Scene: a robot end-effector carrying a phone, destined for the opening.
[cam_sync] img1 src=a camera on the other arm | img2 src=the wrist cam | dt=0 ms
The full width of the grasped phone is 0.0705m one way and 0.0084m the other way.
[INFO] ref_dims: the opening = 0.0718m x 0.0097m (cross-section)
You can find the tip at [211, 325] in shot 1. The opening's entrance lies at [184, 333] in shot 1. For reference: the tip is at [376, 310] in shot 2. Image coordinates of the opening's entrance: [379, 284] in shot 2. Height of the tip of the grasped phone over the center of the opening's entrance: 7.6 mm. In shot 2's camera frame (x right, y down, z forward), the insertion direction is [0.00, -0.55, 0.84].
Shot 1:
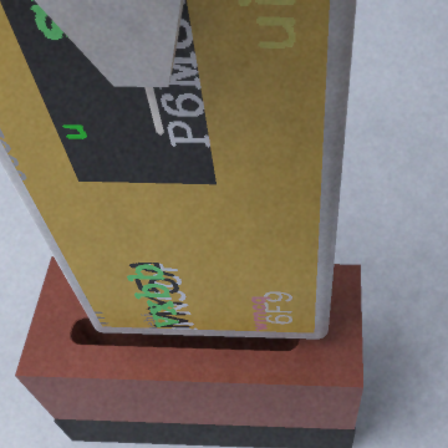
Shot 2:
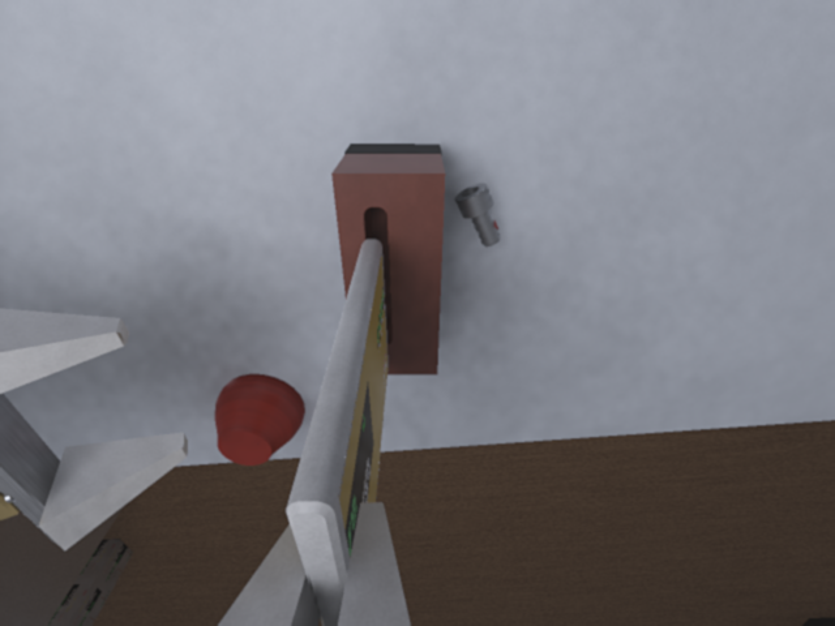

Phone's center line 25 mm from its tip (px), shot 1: [200, 279]
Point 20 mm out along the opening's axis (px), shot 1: [173, 299]
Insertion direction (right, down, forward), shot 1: [0.01, 0.53, 0.85]
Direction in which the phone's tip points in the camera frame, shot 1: [0.01, 0.53, 0.85]
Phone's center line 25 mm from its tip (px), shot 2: [371, 343]
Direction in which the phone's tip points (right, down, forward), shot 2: [0.00, -0.55, 0.84]
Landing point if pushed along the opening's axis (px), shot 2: [377, 301]
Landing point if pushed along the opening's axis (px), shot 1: [214, 337]

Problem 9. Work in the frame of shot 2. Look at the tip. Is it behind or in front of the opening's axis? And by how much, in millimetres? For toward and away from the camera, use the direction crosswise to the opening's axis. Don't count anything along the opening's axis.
9.6 mm behind

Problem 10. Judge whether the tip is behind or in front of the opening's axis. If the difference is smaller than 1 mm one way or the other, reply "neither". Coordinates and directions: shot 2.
Behind

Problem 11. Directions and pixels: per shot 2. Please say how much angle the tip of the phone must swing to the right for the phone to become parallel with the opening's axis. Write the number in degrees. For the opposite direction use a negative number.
0

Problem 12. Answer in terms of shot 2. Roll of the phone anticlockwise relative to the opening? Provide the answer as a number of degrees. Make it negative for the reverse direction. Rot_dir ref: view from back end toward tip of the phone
0

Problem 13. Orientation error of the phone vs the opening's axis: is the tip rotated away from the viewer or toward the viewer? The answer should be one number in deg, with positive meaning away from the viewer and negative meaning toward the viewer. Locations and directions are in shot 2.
0

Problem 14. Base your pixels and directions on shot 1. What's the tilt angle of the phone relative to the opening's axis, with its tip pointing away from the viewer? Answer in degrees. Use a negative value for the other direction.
0
